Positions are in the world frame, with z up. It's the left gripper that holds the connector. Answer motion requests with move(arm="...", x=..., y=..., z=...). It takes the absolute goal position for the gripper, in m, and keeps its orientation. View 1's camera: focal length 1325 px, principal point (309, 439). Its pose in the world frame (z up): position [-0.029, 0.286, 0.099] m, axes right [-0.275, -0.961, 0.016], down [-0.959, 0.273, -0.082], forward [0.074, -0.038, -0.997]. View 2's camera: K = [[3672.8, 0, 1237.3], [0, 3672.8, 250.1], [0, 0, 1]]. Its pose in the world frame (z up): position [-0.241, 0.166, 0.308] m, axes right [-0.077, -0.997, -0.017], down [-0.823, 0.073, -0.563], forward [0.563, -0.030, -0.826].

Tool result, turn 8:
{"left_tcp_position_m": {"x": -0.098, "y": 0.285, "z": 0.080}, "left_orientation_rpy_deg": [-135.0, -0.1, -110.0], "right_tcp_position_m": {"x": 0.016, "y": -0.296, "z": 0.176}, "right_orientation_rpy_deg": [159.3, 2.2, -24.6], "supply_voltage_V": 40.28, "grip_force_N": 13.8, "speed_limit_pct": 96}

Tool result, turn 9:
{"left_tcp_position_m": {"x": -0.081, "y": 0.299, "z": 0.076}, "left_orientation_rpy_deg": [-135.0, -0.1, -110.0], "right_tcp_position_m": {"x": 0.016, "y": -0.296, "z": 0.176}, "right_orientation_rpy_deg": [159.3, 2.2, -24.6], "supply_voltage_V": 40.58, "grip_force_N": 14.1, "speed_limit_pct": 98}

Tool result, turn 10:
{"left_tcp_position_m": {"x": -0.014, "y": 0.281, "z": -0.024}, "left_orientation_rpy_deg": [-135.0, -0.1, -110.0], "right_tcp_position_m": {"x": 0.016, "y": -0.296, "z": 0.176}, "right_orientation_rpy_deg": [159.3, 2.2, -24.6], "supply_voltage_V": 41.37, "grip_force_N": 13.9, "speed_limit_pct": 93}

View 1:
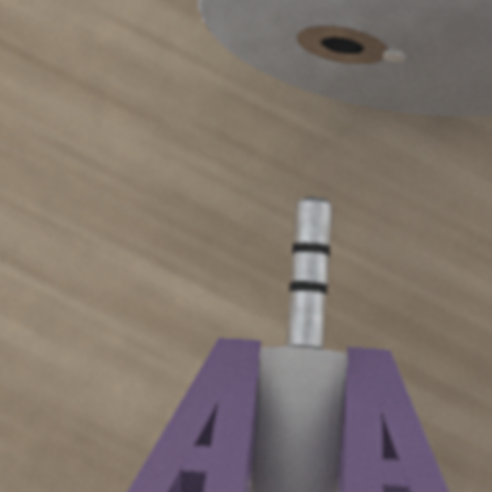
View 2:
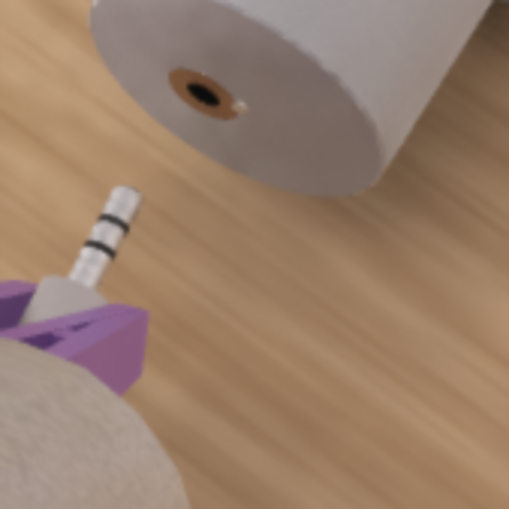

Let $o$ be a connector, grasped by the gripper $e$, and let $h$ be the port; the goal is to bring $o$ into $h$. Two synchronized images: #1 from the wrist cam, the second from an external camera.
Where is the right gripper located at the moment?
{"x": 0.016, "y": -0.296, "z": 0.176}

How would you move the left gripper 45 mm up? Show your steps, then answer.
Now at {"x": -0.014, "y": 0.281, "z": -0.024}
Move by {"x": 0.000, "y": 0.000, "z": 0.045}
x: -0.014 + 0.000 = -0.014
y: 0.281 + 0.000 = 0.281
z: -0.024 + 0.045 = 0.021
So: move(arm="left", x=-0.014, y=0.281, z=0.021)

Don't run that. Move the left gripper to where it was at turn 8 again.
move(arm="left", x=-0.098, y=0.285, z=0.080)
